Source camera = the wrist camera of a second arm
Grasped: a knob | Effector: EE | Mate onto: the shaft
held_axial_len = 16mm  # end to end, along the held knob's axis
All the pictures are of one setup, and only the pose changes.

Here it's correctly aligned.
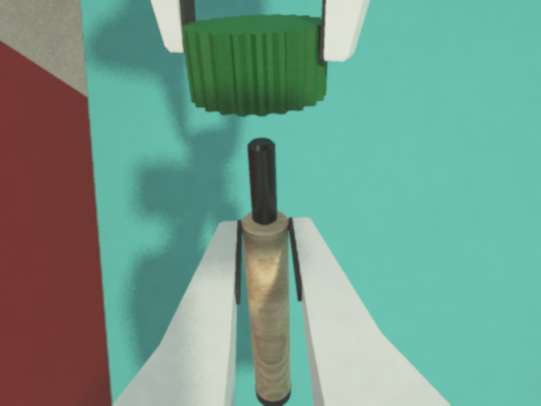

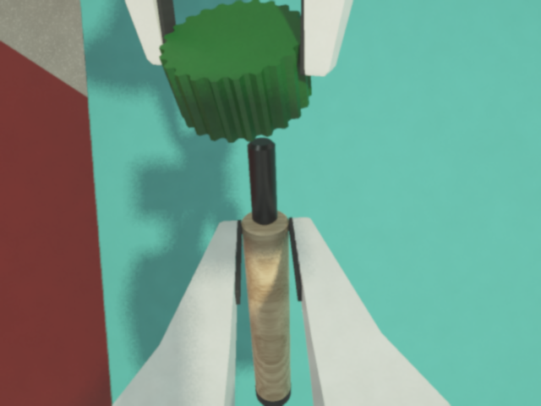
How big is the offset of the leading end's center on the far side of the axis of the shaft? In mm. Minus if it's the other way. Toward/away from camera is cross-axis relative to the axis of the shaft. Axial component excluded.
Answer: 1.3
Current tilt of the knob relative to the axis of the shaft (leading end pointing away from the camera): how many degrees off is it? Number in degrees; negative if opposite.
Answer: 20

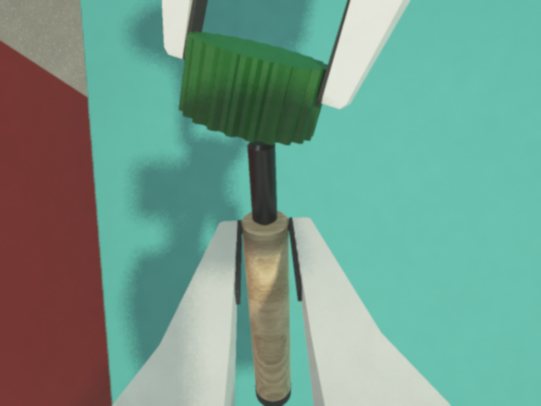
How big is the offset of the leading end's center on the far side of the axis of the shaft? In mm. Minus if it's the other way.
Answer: -4.3
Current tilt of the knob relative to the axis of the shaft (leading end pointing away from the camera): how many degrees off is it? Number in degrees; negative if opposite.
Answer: -3

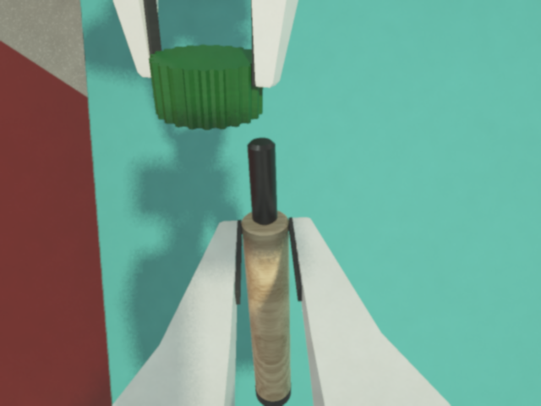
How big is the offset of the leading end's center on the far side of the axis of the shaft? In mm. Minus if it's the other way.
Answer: 25.9
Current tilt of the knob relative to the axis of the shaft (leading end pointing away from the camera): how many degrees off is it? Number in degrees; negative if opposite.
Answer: 2

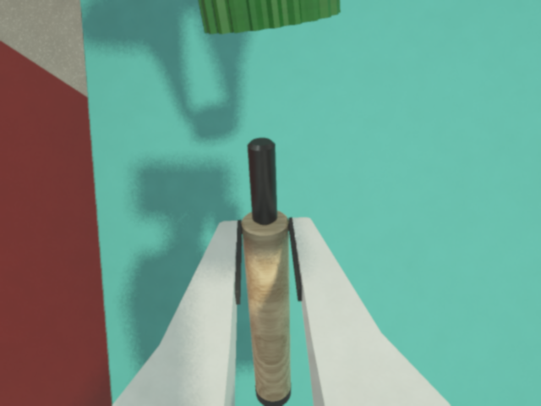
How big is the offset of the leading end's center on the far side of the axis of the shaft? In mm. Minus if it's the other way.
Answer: 7.7
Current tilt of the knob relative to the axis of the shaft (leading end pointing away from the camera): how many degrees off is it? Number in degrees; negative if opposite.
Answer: -2

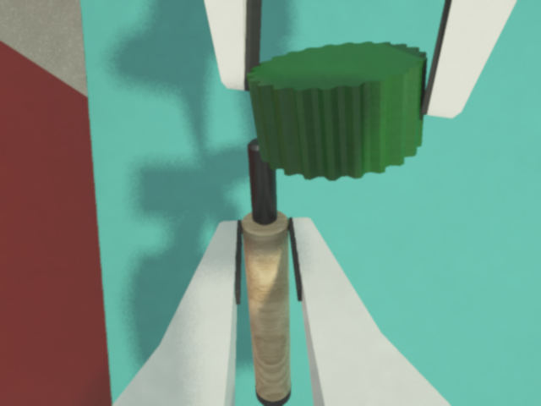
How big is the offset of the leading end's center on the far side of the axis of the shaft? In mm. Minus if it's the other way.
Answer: -19.5
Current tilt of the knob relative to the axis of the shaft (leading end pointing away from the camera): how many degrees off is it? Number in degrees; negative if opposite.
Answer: 1

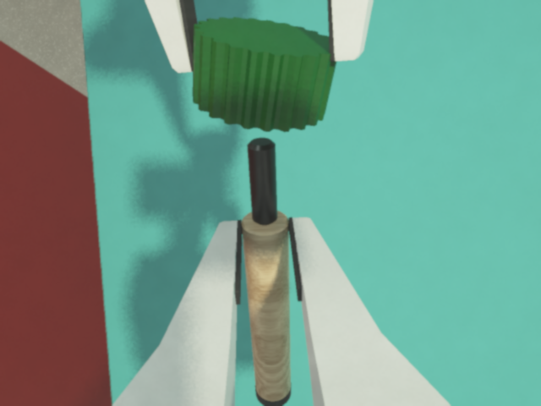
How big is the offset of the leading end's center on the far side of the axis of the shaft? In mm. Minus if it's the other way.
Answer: 0.0
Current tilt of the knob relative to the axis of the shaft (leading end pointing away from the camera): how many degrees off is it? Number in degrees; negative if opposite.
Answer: 4

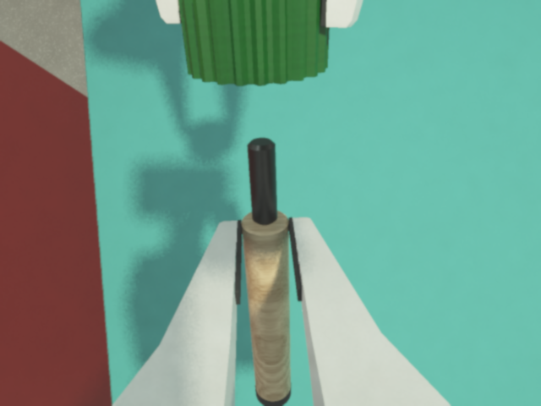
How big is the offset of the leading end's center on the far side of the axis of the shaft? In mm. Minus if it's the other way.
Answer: 0.0
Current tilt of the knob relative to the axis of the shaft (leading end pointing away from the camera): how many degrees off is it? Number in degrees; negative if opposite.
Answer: 0
